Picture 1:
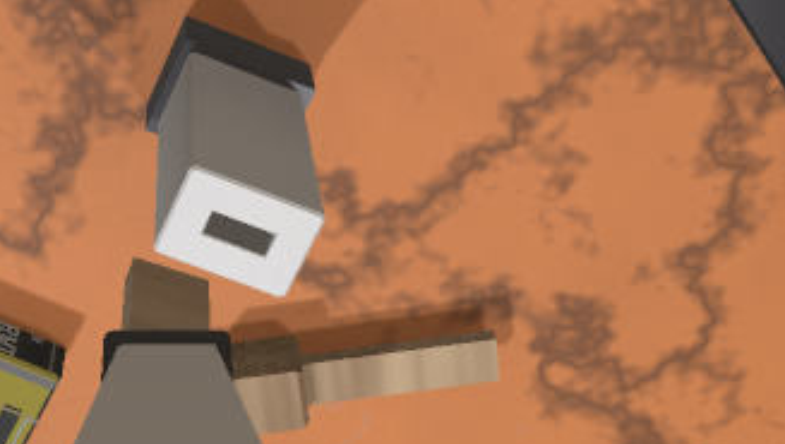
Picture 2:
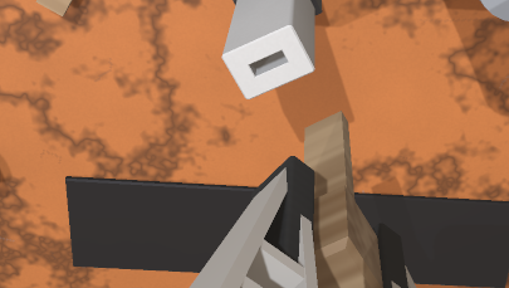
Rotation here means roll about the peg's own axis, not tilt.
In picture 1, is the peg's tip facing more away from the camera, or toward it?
Away

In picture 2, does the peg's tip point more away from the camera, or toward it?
Away

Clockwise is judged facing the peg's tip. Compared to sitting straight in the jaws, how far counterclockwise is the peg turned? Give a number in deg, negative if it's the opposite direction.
+20

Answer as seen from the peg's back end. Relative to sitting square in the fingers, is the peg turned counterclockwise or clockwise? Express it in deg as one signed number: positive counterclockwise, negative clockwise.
-20
